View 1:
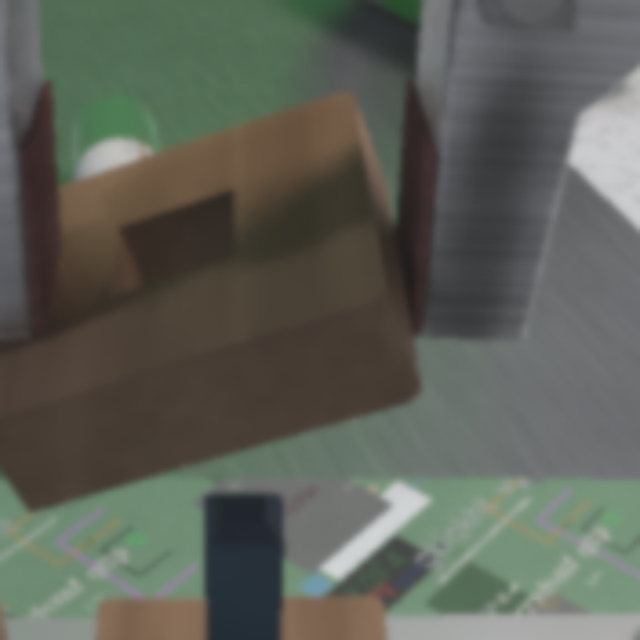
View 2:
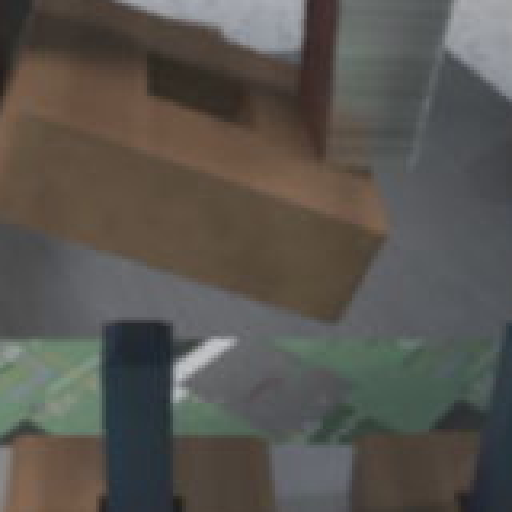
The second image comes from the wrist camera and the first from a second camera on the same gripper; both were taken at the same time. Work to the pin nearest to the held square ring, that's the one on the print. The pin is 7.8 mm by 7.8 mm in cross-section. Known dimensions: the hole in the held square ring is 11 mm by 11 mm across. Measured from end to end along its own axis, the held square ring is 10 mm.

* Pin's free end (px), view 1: x=243, y=506
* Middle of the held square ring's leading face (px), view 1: x=217, y=333
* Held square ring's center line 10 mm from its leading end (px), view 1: x=175, y=245
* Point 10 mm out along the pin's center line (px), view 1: x=244, y=426
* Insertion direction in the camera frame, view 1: [-0.04, 0.71, 0.70]
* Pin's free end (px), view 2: x=137, y=331
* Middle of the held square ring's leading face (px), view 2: x=161, y=180
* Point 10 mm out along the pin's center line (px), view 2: x=136, y=254
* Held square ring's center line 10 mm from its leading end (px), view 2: x=199, y=94
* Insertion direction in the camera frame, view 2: [-0.04, 0.78, 0.62]
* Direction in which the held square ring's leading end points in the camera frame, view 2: [-0.39, 0.75, 0.53]
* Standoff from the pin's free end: 19.5 mm
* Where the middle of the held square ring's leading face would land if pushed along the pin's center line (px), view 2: x=160, y=339
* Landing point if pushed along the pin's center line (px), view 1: x=218, y=497
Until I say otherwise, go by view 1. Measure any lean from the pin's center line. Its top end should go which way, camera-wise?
Away from the camera.
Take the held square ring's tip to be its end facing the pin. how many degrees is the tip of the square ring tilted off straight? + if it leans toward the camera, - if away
-2°
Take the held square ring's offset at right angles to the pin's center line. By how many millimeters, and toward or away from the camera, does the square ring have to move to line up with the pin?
1.4 mm toward the camera.
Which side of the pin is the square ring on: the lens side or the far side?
the far side
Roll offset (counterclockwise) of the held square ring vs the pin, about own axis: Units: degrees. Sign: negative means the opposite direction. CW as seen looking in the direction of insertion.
0
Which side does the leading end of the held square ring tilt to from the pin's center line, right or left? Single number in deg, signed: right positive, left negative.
21
